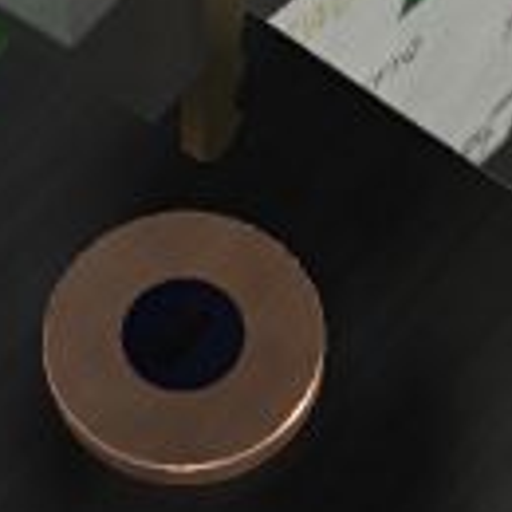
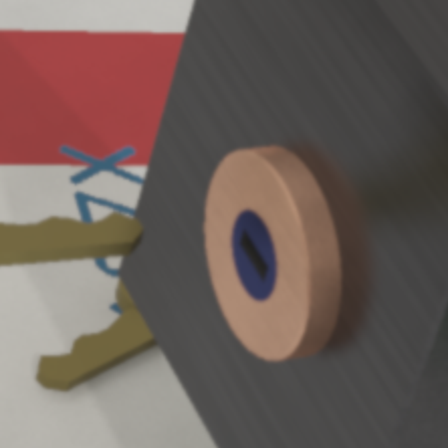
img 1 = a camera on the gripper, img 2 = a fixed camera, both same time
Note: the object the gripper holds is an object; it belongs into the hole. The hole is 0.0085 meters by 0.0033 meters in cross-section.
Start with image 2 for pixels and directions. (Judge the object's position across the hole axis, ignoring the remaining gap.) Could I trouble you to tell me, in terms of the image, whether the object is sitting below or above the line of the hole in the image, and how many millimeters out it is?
Above, 5.9 mm
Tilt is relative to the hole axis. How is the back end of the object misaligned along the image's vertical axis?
Tilted up
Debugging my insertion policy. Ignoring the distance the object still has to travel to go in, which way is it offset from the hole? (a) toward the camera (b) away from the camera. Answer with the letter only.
b
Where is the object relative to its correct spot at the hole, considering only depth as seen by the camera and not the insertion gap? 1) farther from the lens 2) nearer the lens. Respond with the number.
1
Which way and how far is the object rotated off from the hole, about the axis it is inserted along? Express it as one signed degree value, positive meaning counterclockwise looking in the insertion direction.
+5°
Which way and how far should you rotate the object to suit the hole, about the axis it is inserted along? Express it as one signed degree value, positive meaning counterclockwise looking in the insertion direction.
-5°
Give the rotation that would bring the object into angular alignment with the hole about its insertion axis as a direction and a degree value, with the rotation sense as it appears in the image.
clockwise 5 deg
